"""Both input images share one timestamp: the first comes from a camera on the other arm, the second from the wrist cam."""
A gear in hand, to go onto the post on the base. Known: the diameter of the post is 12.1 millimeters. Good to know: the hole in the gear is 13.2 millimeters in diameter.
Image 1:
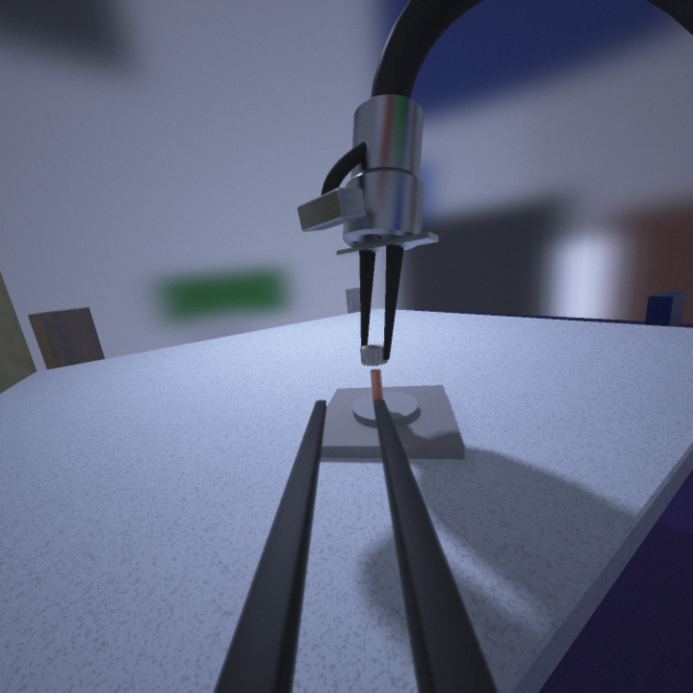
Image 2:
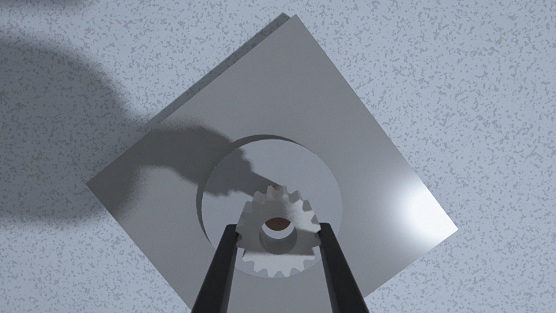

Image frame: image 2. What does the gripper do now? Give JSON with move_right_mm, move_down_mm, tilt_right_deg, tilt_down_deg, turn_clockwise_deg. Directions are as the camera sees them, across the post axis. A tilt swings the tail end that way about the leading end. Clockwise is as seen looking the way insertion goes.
{"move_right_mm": -0.2, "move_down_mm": 0.4, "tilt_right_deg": 0, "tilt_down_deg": 0, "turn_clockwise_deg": 0}
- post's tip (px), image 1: (375,370)
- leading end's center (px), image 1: (374,362)
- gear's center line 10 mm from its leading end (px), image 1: (373,353)
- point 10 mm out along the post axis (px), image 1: (374,362)
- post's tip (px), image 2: (277,216)
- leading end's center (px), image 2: (278,222)
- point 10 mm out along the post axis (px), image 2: (277,223)
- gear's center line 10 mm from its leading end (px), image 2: (278,229)
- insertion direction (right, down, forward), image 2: [0.01, -0.10, 1.00]
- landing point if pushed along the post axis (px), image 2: (277,215)
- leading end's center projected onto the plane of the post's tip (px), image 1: (375,370)
